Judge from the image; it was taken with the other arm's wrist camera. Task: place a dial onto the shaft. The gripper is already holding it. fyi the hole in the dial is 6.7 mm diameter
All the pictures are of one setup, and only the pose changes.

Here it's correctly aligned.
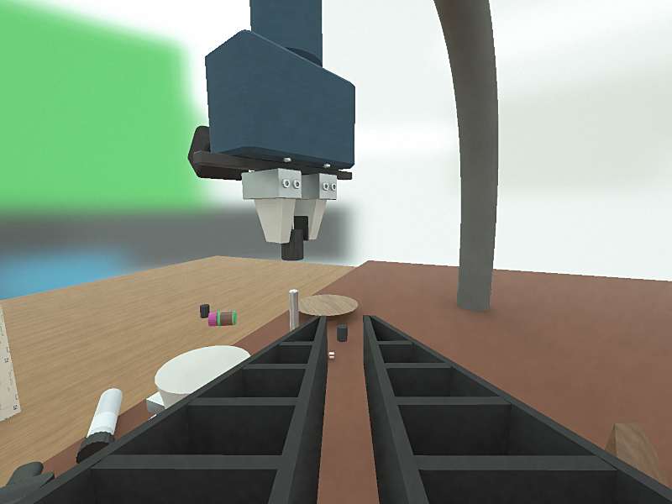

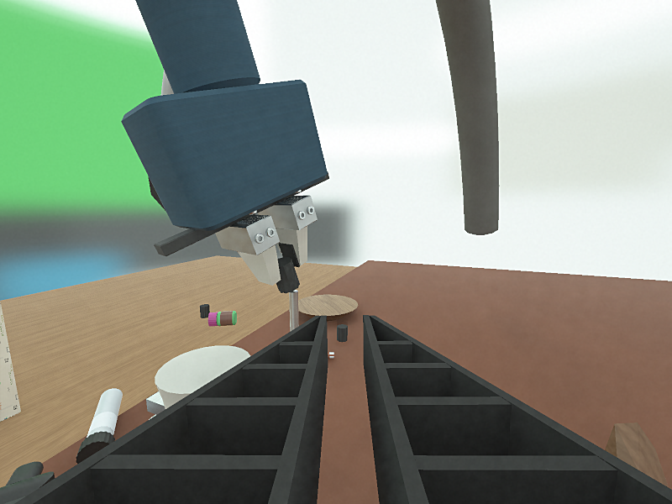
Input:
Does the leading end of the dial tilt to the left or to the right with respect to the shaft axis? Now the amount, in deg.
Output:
right, 15°

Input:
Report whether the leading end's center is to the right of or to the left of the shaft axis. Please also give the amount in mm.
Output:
left, 3 mm
